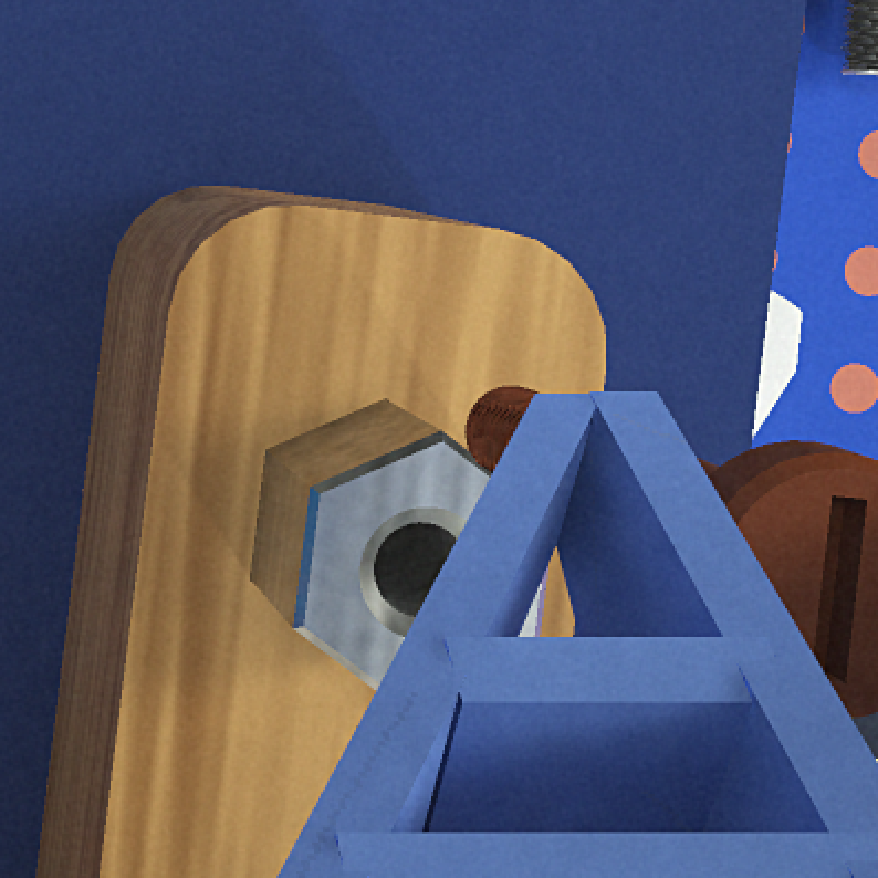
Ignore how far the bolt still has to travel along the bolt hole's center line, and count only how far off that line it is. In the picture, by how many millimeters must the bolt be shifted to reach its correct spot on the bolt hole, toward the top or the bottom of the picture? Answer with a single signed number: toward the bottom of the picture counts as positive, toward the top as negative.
+8.2 mm
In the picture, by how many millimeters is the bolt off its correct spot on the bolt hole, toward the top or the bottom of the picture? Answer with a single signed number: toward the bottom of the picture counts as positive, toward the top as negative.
-8.2 mm
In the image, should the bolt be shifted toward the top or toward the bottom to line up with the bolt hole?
Toward the bottom
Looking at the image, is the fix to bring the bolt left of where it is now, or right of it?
The fix is to bring it left.
